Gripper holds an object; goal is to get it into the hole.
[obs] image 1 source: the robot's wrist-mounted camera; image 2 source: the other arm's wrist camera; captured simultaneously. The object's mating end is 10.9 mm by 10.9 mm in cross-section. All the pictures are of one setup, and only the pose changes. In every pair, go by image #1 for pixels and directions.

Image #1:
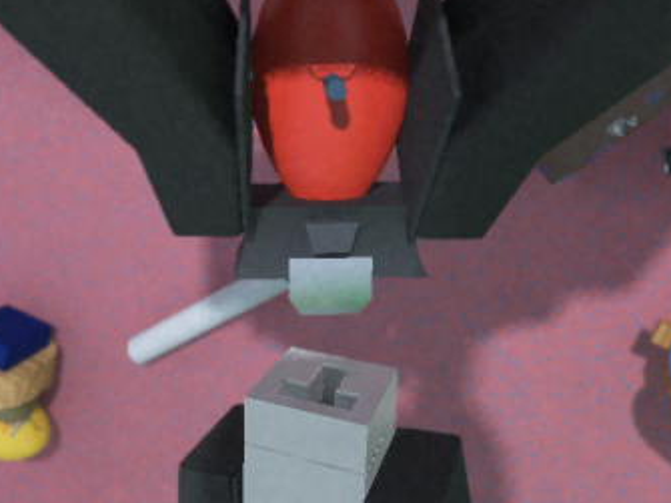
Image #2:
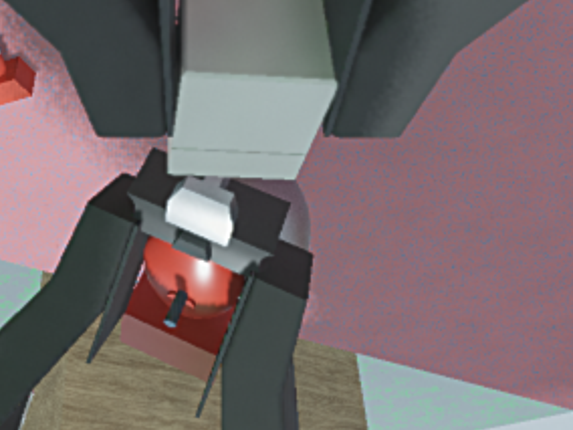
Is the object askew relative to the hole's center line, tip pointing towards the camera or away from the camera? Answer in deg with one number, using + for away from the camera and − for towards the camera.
6

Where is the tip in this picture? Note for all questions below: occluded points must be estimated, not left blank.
[327, 300]

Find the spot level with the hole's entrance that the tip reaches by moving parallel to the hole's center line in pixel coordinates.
[324, 390]

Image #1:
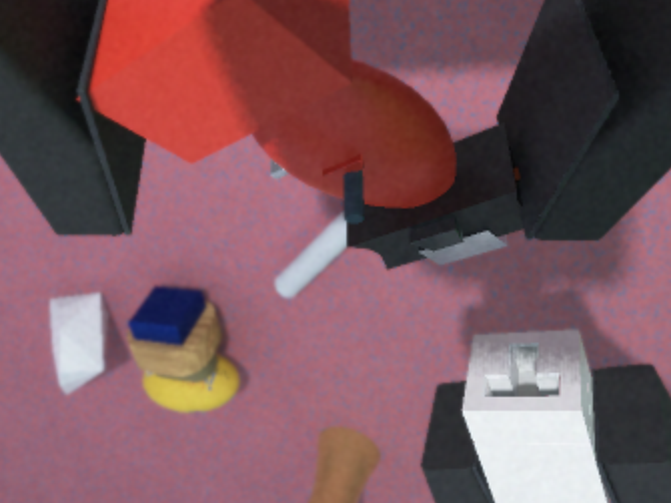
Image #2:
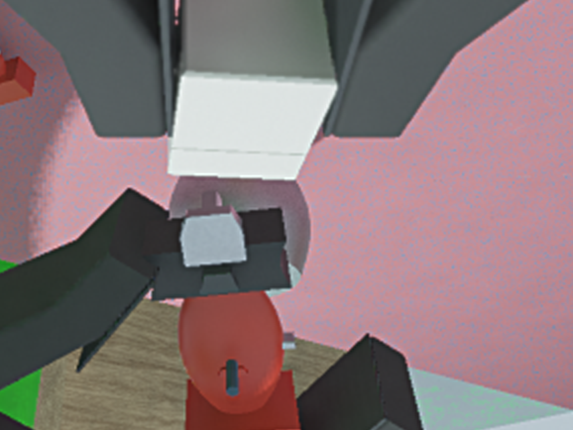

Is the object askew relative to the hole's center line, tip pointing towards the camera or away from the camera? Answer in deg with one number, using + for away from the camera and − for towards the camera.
29

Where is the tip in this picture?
[477, 229]

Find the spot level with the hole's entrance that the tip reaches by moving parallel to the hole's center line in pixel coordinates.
[520, 368]

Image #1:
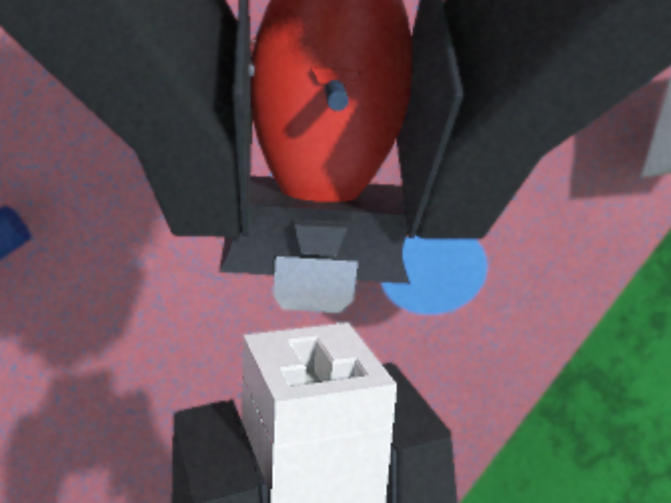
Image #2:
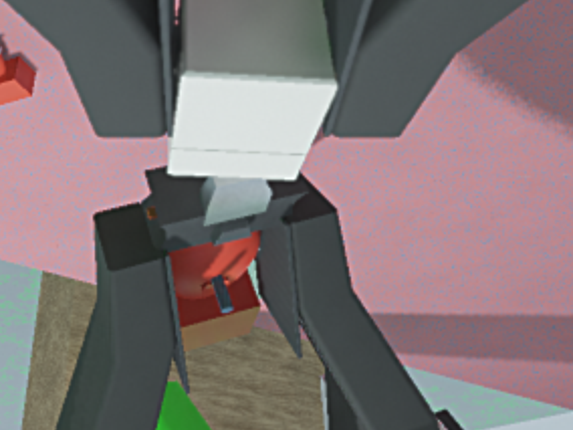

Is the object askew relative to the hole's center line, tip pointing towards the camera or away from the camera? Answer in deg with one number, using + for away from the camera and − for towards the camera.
4

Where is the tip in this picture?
[309, 296]

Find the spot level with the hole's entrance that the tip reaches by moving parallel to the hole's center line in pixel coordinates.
[305, 362]
